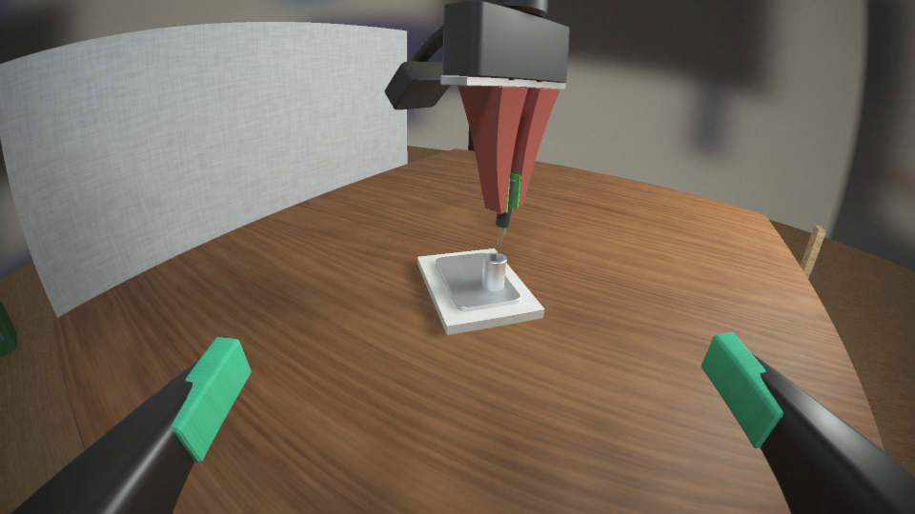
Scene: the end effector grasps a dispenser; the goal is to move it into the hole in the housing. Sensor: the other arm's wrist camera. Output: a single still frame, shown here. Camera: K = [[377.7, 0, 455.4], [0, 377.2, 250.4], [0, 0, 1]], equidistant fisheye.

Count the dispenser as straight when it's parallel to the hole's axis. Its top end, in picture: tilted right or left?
right
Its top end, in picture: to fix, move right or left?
left
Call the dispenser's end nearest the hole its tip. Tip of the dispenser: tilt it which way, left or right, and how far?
4° to the right
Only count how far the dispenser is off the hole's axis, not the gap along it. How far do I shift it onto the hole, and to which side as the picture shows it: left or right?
2 mm to the left
